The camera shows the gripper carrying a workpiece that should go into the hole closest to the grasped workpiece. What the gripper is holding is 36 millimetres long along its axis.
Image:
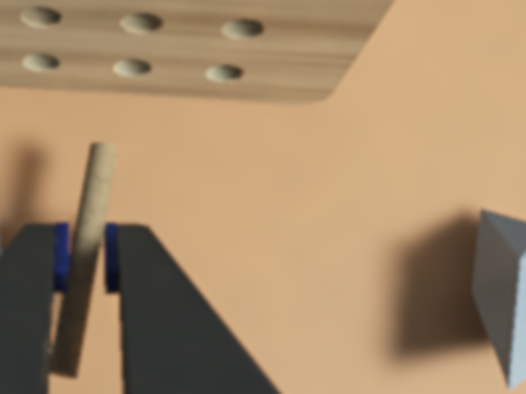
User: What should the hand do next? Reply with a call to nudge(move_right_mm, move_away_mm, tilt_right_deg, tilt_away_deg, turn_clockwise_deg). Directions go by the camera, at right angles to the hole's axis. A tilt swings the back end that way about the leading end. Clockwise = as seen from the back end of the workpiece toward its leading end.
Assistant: nudge(4.0, 2.2, 7, 1, 0)

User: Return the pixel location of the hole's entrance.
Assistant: [133, 68]

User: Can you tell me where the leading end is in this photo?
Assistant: [103, 147]

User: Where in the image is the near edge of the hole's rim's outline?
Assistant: [133, 59]

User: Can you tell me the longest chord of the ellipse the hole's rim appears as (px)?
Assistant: 36

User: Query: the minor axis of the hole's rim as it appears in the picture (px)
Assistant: 16

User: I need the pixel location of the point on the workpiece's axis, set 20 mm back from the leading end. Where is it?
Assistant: [81, 270]

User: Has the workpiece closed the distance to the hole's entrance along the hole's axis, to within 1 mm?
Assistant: No

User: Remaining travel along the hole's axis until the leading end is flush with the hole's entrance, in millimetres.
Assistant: 14.9 mm

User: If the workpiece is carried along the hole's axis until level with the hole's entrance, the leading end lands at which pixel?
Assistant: [108, 61]

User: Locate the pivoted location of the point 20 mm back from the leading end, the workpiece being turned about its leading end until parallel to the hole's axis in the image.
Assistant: [97, 272]

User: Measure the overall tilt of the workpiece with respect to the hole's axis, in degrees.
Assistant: 6.9
